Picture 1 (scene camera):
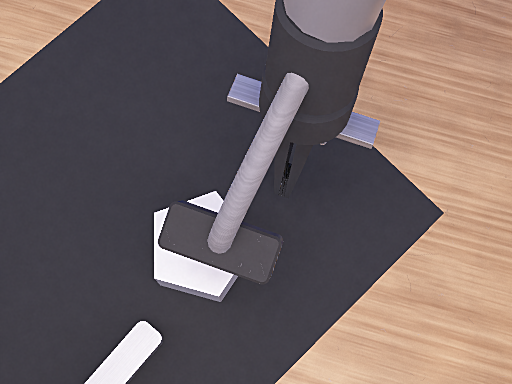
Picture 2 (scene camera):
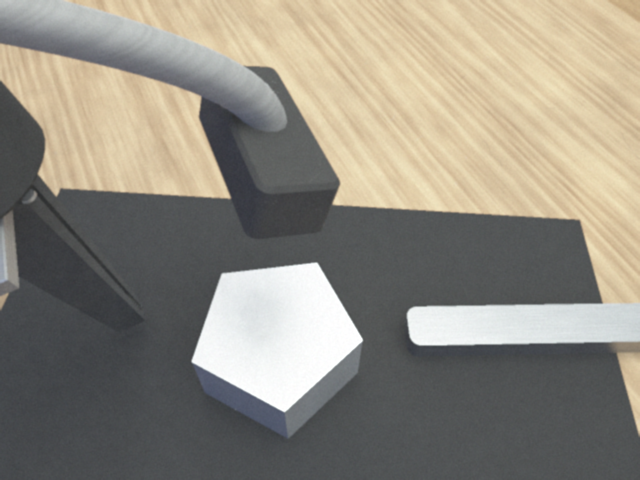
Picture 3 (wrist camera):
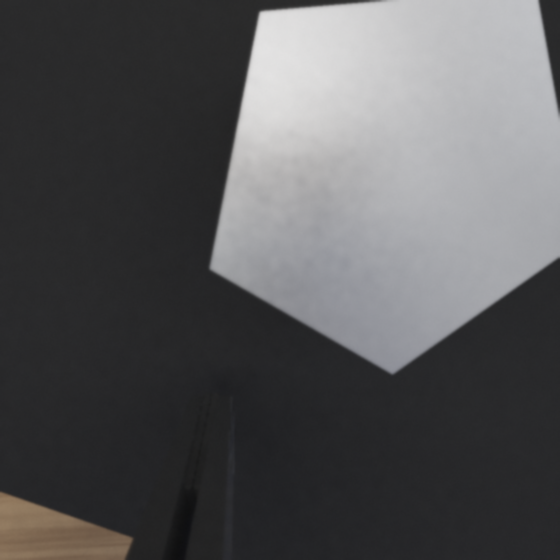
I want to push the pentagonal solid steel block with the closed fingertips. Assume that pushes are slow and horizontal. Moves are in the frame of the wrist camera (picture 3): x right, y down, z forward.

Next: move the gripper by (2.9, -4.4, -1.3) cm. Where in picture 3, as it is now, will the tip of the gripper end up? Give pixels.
(318, 257)

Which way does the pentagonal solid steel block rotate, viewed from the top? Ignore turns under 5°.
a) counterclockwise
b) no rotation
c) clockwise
b
